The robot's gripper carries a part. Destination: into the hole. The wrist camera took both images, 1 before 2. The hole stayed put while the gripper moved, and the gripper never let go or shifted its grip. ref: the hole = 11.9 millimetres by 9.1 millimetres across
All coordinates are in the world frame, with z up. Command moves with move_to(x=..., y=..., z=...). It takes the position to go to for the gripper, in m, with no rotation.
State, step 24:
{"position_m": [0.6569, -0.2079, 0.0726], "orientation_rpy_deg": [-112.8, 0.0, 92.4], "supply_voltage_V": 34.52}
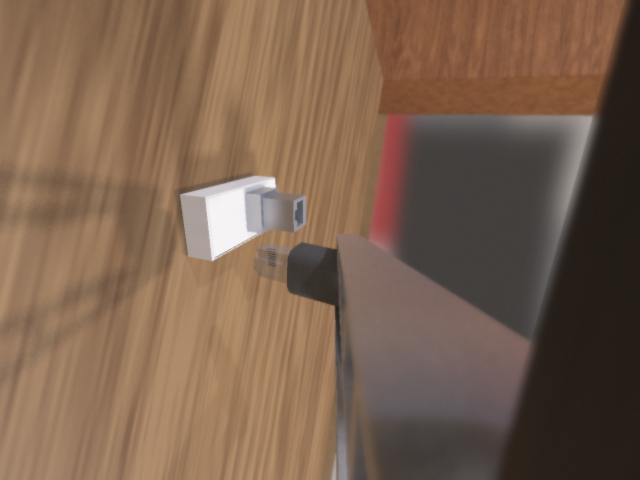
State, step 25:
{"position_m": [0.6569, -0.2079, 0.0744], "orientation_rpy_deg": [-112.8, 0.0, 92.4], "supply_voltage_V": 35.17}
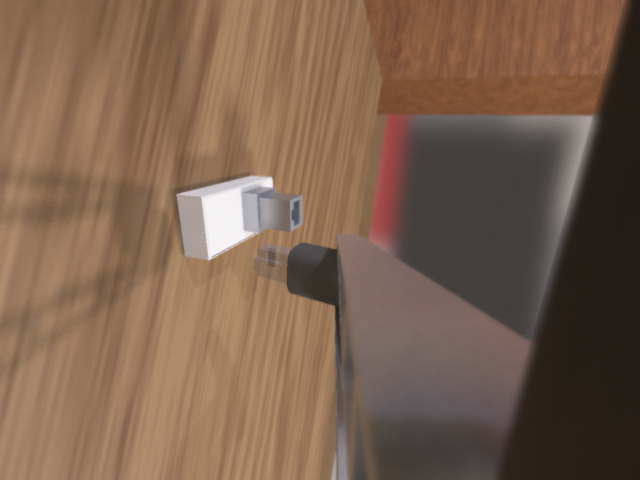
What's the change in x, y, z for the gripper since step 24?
[0.0000, 0.0000, 0.0018]
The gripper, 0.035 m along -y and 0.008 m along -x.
move_to(x=0.6489, y=-0.2429, z=0.0744)
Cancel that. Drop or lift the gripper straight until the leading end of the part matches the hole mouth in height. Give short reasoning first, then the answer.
Now at [0.6569, -0.2079, 0.0744]
Move by [0.0000, 0.0000, -0.0024]
x: 0.6569 + 0.0000 = 0.6569
y: -0.2079 + 0.0000 = -0.2079
z: 0.0744 - 0.0024 = 0.0720
Final answer: move_to(x=0.6569, y=-0.2079, z=0.0720)
